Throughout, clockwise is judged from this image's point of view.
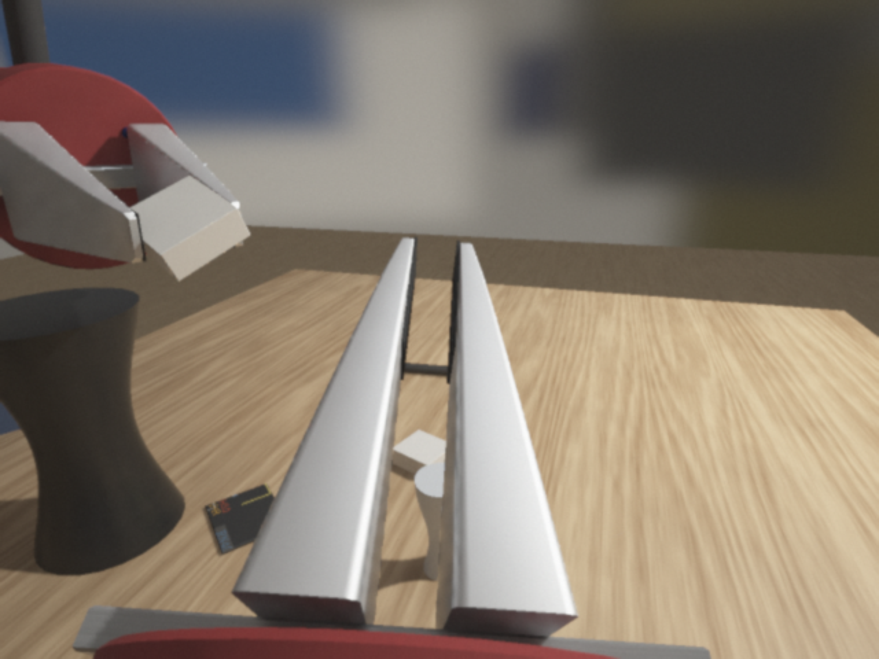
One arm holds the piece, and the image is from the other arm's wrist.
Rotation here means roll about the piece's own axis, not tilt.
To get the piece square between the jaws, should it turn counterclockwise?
no
